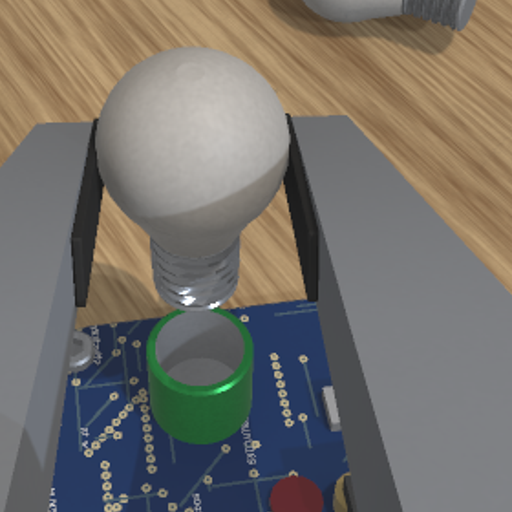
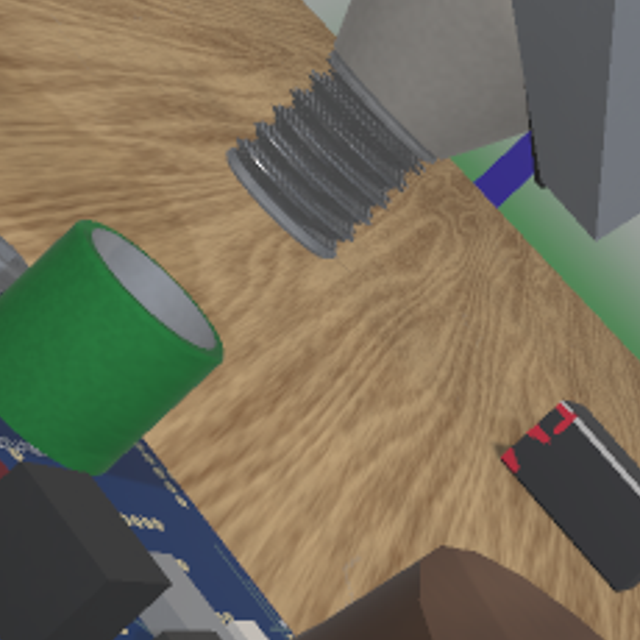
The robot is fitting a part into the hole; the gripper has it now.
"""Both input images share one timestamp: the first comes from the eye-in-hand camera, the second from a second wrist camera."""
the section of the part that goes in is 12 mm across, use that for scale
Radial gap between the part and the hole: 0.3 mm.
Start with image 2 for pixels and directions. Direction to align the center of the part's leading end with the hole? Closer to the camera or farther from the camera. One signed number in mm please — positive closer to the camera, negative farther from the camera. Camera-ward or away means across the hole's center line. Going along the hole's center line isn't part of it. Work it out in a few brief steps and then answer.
Image 2: lower end at (277, 208), hole at (155, 288)
Image 1: lower end at (196, 278), hole at (199, 347)
Let g be the gap along the axis, d the offset away from image 2's camera, and s the offset downward in image 2
s ≈ 1.9 mm
In image 2 it looks 11.1 mm out along the axis: 0.97 g + 0.23 d = 11.1
In image 1 it looks -0.3 mm across the axis (right is positive): -0.58 d + 0.82 s = -0.3
Solving: g = 10.7 mm, d = 3.2 mm
Answer: 3.2
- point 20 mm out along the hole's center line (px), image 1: (197, 256)
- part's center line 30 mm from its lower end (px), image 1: (191, 120)
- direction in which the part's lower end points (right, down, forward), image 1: [0.02, 0.74, 0.68]
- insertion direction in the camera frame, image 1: [0.02, 0.74, 0.68]
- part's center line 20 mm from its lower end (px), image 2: (463, 32)
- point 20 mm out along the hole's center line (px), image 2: (343, 110)
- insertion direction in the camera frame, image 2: [-0.74, 0.67, 0.07]
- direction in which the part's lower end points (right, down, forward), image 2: [-0.74, 0.67, 0.07]
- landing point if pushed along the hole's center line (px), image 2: (180, 300)
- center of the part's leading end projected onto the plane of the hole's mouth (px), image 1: (197, 325)

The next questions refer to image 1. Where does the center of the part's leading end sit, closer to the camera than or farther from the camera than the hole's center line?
farther
